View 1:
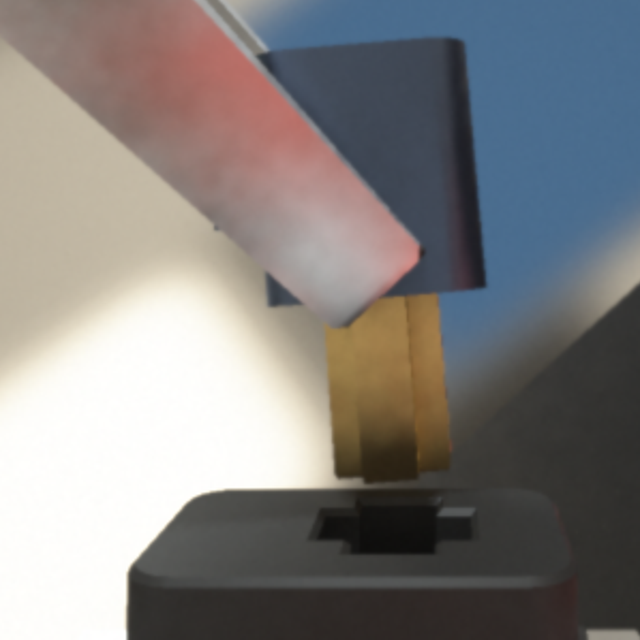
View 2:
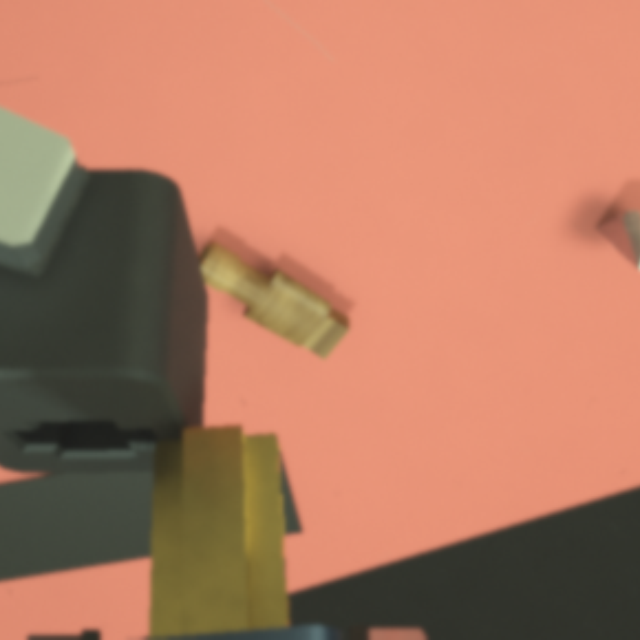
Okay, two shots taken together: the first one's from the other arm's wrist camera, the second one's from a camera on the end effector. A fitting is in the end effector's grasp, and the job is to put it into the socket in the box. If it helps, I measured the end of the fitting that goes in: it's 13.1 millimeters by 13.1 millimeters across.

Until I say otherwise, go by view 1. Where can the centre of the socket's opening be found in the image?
(396, 523)
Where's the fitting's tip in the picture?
(394, 468)
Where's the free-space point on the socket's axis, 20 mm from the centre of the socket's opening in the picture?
(396, 318)
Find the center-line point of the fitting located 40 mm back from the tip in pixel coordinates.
(369, 127)
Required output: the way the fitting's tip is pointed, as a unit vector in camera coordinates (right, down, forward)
[0.08, 0.99, -0.13]
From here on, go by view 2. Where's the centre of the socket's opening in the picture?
(85, 440)
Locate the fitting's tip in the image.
(218, 446)
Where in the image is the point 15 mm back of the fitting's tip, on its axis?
(220, 597)
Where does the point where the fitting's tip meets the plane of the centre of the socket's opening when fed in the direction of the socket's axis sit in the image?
(218, 436)
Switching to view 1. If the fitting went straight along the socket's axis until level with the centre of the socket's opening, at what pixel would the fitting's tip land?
(394, 478)
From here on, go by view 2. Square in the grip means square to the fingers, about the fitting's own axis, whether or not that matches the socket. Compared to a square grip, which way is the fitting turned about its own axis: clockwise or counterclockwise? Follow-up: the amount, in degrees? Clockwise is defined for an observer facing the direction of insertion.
0°
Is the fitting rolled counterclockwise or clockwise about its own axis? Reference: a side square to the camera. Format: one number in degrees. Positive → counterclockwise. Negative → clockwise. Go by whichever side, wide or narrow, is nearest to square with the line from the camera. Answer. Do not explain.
5
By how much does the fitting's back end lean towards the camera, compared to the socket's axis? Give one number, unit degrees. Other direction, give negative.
5
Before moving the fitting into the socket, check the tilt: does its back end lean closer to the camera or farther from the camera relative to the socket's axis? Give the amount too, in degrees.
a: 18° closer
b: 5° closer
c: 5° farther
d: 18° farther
b
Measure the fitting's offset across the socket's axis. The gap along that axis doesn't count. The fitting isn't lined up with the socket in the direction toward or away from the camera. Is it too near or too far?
Too near
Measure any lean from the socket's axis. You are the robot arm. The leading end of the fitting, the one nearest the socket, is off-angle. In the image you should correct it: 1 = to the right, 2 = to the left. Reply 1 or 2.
1
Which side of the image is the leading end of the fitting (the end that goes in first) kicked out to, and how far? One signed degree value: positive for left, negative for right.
2°
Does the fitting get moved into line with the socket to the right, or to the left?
left
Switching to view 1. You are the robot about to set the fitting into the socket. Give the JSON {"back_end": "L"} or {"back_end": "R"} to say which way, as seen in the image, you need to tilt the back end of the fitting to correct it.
{"back_end": "R"}
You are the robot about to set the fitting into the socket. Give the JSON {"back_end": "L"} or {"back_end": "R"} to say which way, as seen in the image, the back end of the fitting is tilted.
{"back_end": "L"}
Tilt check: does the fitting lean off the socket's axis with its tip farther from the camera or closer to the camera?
closer
